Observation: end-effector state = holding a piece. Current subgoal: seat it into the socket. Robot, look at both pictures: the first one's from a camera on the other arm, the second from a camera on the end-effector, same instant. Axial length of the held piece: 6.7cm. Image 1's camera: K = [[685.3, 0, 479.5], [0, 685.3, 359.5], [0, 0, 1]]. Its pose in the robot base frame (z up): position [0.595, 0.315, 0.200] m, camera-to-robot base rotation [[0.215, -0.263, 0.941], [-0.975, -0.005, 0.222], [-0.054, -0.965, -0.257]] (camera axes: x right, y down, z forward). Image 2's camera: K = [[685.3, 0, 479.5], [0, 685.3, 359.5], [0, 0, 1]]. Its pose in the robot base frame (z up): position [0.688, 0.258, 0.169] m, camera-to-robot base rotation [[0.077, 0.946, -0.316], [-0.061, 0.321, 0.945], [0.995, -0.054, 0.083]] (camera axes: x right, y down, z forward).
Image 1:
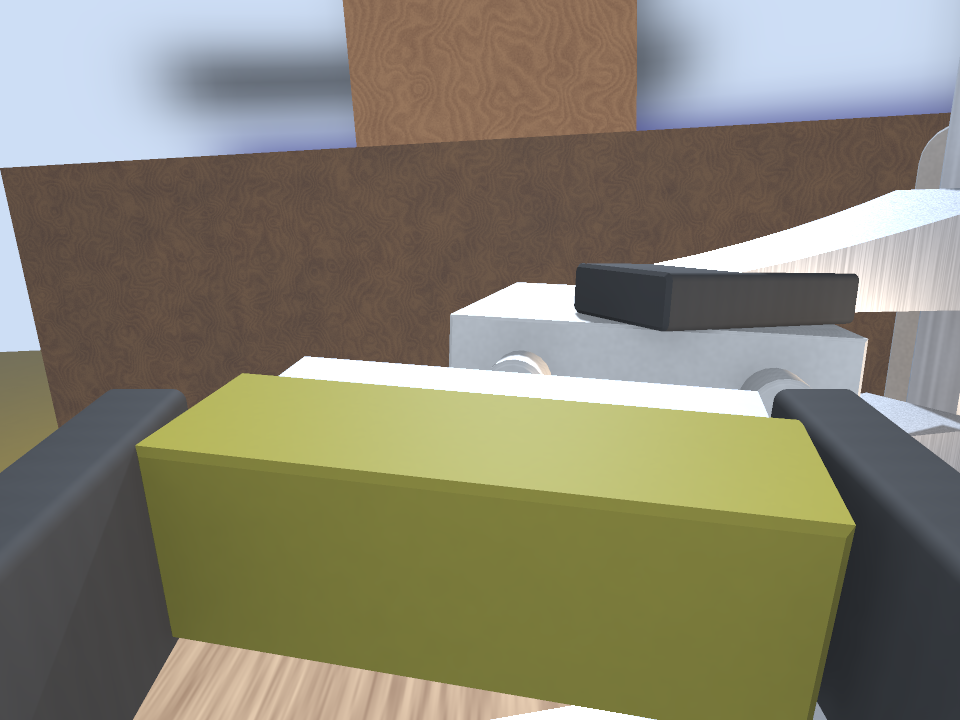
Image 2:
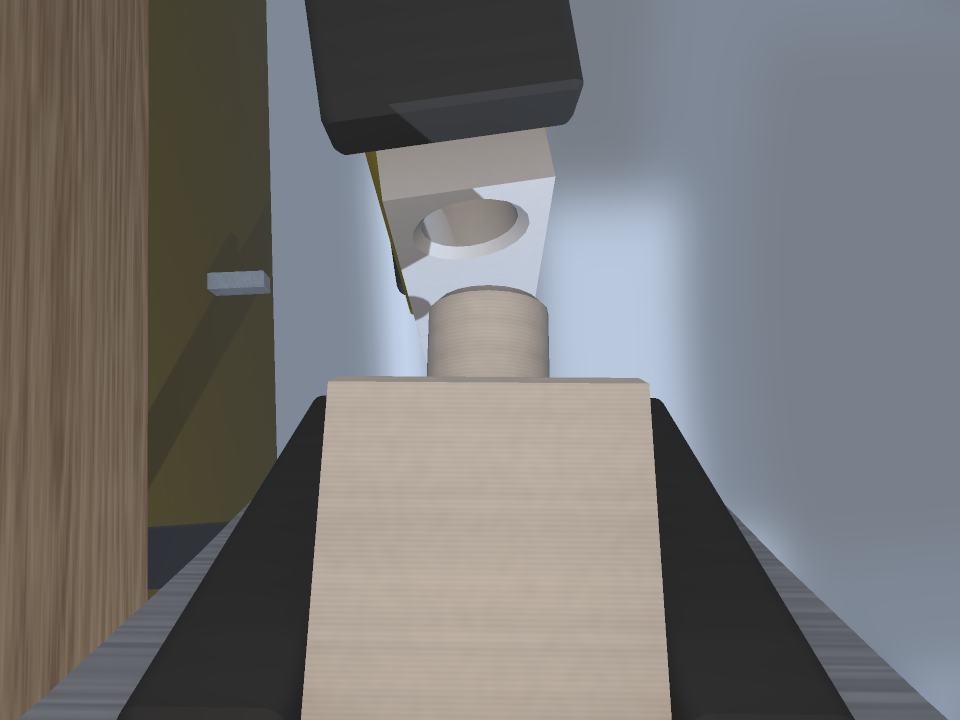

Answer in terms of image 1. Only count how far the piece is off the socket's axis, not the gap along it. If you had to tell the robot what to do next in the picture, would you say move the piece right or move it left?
I'd say move it left.
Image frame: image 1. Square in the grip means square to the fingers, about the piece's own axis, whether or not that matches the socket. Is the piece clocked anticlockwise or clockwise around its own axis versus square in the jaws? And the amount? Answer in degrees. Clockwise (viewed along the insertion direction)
0.0°
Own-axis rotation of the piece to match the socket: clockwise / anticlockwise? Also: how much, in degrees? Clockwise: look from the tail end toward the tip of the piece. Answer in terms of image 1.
0.0°
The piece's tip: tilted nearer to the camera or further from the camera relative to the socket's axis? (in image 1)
Nearer
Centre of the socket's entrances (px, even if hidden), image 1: (515, 437)
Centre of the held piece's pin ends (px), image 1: (644, 403)
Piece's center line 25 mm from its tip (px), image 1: (639, 362)
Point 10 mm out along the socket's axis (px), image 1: (529, 398)
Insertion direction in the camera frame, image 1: [-0.21, 0.34, -0.92]
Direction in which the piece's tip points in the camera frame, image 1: [-0.20, 0.18, -0.96]
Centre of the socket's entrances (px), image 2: (474, 298)
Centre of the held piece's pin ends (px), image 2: (488, 371)
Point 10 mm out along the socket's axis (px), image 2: (488, 385)
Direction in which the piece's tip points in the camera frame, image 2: [0.01, -0.95, 0.30]
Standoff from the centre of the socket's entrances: 12.3 mm
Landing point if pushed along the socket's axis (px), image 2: (466, 244)
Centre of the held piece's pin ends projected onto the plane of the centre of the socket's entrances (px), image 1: (645, 454)
